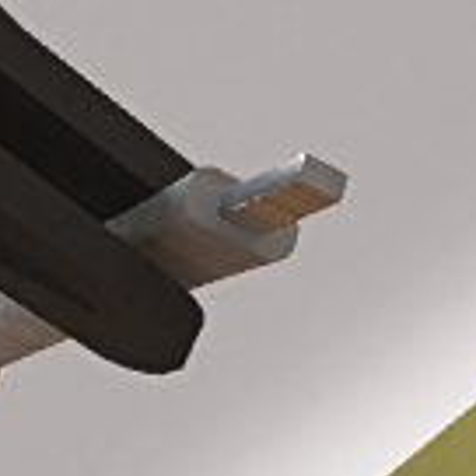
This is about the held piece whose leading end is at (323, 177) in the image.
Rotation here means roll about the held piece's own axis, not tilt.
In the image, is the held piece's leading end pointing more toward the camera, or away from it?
toward

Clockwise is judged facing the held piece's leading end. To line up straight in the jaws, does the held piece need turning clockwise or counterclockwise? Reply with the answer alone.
clockwise

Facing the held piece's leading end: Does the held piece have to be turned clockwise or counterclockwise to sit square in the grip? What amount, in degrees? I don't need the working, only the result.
clockwise, 9.3°
